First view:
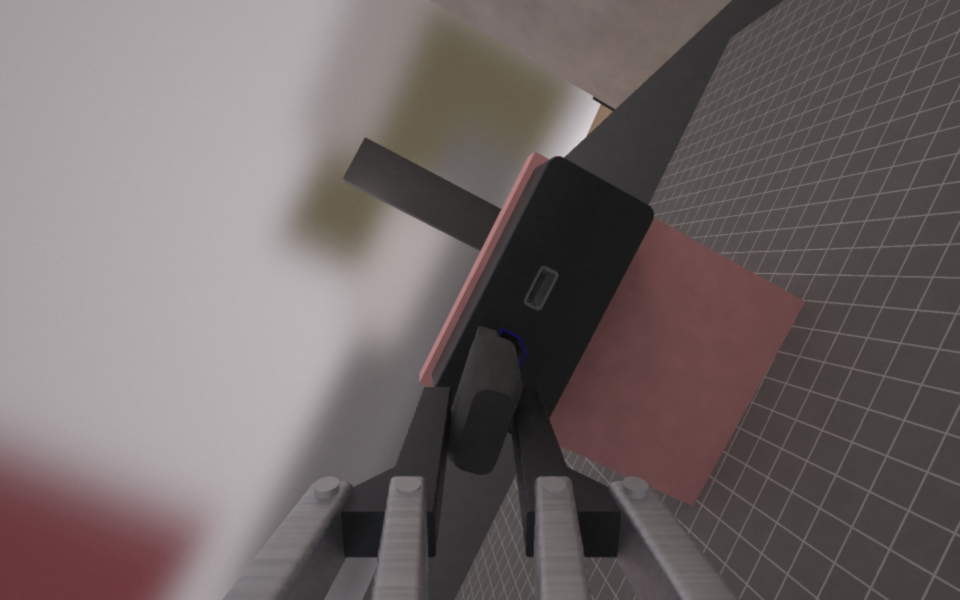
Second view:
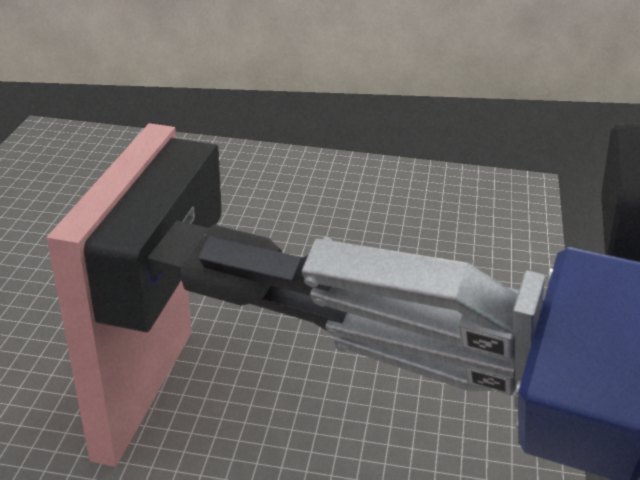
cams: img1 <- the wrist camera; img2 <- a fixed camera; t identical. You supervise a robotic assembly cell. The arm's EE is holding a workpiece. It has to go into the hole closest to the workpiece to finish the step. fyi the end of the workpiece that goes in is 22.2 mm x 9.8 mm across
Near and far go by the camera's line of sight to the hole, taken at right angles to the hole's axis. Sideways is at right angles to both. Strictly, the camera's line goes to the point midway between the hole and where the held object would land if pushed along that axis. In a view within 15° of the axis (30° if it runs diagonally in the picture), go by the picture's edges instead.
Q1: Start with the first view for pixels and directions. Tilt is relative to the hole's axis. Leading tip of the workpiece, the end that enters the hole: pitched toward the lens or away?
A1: Toward the lens
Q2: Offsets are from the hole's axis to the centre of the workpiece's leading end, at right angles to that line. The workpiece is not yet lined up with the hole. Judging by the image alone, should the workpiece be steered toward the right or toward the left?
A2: Toward the right
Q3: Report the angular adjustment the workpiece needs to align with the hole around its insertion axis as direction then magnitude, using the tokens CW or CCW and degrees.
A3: CW 10
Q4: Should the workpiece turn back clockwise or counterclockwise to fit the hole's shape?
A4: clockwise
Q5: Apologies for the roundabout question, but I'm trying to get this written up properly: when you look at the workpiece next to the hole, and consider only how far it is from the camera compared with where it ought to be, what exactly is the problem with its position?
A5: It's too close to the camera
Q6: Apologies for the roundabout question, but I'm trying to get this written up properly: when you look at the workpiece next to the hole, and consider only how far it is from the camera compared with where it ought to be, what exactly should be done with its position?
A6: Move it farther from the camera
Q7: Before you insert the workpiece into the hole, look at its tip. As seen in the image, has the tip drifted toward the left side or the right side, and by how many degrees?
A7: The right side, 9 degrees
